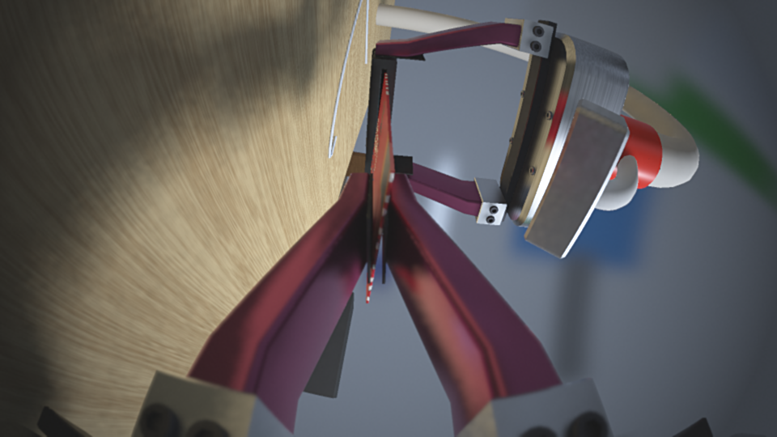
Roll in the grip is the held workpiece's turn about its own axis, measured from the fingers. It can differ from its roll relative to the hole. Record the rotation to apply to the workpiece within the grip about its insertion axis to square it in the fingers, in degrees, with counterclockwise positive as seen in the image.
+7°

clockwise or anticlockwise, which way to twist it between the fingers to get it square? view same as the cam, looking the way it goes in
anticlockwise

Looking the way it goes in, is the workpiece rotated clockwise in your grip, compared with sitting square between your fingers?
Yes

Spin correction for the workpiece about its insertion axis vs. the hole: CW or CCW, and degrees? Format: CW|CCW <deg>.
CCW 3

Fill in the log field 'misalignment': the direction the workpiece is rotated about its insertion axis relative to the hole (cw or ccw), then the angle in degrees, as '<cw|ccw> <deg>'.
cw 3

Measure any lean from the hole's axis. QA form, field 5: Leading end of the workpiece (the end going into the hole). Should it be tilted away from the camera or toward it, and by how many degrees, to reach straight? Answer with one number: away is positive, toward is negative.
3°

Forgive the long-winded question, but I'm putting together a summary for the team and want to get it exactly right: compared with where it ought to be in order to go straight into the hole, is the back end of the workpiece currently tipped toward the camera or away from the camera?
Away

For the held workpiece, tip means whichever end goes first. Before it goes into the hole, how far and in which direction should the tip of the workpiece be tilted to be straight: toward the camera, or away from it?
3° away from the camera
